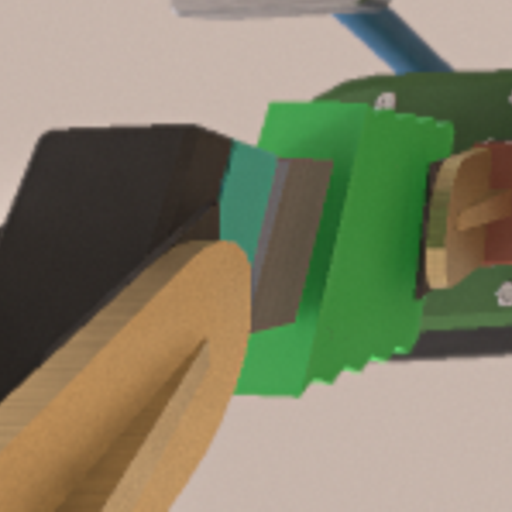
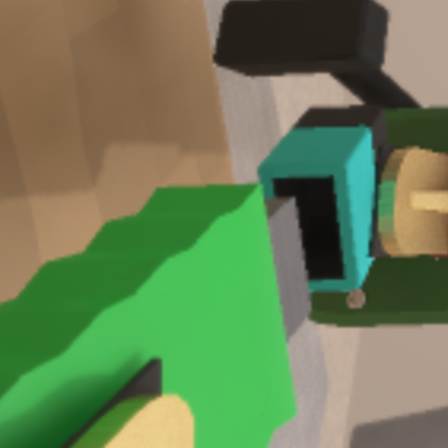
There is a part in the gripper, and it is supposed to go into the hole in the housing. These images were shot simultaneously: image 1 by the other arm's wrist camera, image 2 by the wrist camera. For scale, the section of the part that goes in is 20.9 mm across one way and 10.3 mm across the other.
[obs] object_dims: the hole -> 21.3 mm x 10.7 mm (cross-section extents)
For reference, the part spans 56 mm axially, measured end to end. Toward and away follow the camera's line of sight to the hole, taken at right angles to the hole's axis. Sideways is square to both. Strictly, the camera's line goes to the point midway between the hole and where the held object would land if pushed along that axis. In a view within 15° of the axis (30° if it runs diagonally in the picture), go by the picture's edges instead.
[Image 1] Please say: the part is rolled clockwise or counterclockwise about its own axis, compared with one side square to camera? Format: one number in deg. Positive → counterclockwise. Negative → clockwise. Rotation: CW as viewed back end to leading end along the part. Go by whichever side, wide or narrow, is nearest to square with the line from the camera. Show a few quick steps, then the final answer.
Across its leading end, its midline runs from [210, 328] to [258, 160]
Square to the camera, that would run from [217, 328] to [252, 160]
So it's rolled about 5° counterclockwise
Answer: 5
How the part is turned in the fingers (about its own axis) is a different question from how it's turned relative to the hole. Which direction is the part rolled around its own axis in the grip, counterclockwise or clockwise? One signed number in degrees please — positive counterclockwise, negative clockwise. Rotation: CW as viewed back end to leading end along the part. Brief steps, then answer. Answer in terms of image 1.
Across its leading end, its midline runs from [210, 328] to [258, 160]
Square in the fingers, that would run from [215, 328] to [253, 160]
So it's rolled about 4° counterclockwise
Answer: 4
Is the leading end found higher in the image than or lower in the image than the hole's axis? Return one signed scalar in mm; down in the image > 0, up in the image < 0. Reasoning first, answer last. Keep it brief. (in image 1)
Leading end at [235, 240], hole at [179, 280]
Gap along the axis ≈ 13.4 mm
Pushed straight in, it lands at [190, 234]
Its miss has a component of 48.6 px up in the image
Scale that way ≈ 10.26 px/mm
Offset = 48.6 / 10.26 = 4.7 mm
Answer: -4.7
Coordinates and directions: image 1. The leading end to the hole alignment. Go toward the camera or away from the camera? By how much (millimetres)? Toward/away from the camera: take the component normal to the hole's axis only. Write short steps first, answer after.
Image 1: leading end at [235, 240], hole at [179, 280]
Image 2: leading end at [276, 253], hole at [309, 229]
Let g be the gap along the axis, d the offset away from image 1's camera, and s the offset downward in image 1
s ≈ -4.7 mm
In image 1 it looks 5.1 mm out along the axis: 0.43 g - 0.9 d - 0.04 s = 5.1
In image 2 it looks 5.4 mm out along the axis: 0.64 g - 0.51 d + 0.58 s = 5.4
Solving: g = 13.5 mm, d = 1.0 mm
Answer: toward, 1.0 mm
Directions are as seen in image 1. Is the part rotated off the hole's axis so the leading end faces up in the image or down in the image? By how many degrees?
down, 6°
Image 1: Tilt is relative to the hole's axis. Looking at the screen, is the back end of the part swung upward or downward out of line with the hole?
upward
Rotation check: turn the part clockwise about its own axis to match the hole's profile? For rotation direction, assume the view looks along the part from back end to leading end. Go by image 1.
yes
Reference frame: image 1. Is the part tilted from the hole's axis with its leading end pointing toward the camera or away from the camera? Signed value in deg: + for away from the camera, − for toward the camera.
7
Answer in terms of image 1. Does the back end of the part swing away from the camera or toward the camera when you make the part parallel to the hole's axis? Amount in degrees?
away, 7°
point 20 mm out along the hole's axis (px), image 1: [246, 283]
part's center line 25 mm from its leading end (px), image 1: [323, 233]
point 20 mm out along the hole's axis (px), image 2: [260, 306]
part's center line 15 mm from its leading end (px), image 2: [217, 312]
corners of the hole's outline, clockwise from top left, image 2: [273, 179], [332, 177], [343, 277], [287, 280]
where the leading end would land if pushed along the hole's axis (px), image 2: [307, 206]
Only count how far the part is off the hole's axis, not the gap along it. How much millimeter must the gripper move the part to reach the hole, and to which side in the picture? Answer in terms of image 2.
2.5 mm to the right
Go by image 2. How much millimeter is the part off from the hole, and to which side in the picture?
2.5 mm to the left
